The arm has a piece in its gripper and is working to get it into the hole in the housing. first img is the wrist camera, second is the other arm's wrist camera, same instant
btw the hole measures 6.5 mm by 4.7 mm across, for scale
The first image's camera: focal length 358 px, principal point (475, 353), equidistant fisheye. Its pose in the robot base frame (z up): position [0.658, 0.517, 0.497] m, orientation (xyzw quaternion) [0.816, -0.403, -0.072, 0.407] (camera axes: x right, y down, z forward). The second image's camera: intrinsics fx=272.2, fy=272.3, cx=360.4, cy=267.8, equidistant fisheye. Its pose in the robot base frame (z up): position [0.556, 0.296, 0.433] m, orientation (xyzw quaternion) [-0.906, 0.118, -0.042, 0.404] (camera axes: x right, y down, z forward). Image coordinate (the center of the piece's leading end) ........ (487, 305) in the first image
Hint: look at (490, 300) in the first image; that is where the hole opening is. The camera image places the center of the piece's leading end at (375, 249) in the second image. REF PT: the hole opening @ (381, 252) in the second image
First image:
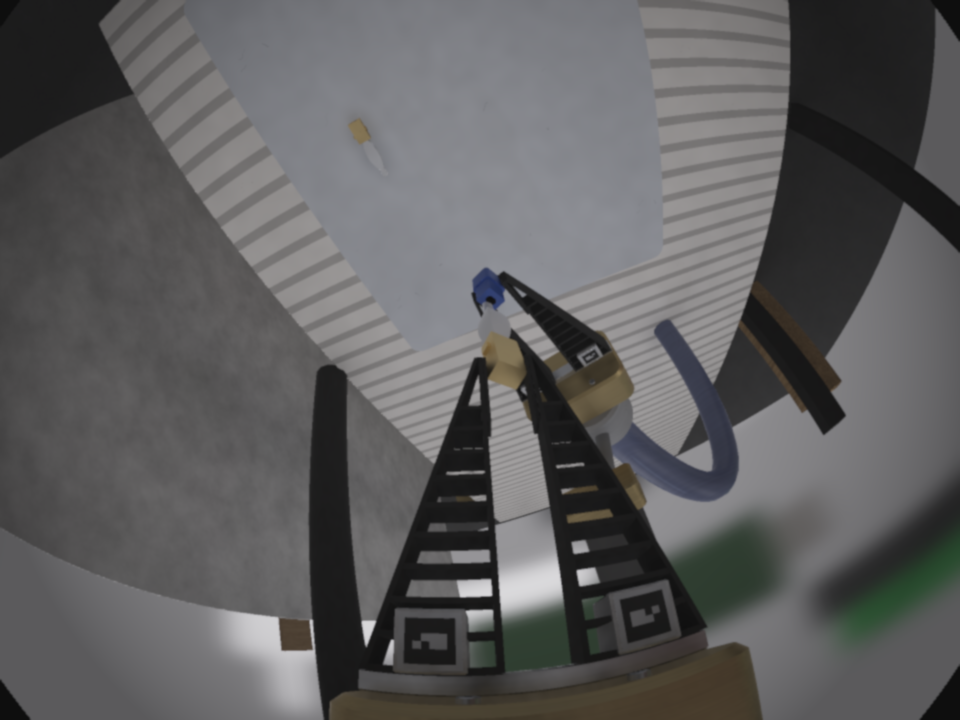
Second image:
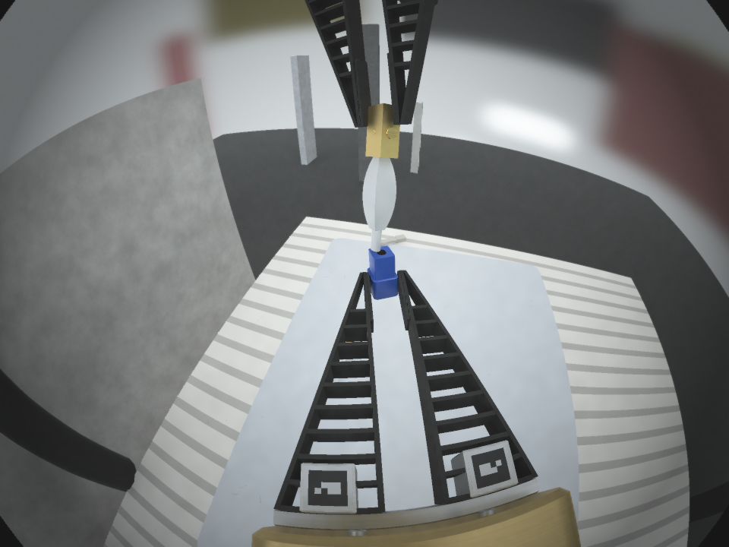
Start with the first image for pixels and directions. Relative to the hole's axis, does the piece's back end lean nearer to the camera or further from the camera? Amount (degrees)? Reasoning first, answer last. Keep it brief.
If it were straight, the piece would be seen about 32° from end-on
It's seen about 23° from end-on
Its back end leans 32 - 23 = 9° nearer to the camera, so its tip points further from the camera
Final answer: 9 deg nearer
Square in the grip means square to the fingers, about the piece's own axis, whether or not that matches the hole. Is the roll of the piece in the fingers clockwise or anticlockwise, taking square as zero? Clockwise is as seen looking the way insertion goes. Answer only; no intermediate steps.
clockwise
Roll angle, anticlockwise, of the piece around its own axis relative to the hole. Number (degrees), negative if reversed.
16
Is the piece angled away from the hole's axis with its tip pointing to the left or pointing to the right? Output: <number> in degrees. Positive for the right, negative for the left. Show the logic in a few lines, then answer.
Tip at (487, 305)
50 mm back along its center line: (500, 349)
If it were straight, that would be at (495, 363)
The difference has a component of 6.6 px to the right
At about 2.25 px/mm, that's 6.6 / 2.25 = 2.9 mm
Its back end leans asin(2.9 / 50) = 3° that way, so its tip points to the left
Final answer: -3
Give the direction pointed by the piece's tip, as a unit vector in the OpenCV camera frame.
[-0.08, -0.50, 0.86]
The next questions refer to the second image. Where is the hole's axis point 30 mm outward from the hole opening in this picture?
(378, 195)
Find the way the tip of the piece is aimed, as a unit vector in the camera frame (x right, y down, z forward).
[-0.05, 0.92, 0.40]
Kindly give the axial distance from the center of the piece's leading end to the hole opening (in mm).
1.8
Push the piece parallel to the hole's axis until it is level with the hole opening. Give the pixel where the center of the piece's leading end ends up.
(375, 253)
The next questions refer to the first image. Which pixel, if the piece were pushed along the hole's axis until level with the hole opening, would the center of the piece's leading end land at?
(487, 303)
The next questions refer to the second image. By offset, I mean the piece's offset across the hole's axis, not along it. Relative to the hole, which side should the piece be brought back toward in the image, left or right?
Right
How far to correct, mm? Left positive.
-3.0 mm
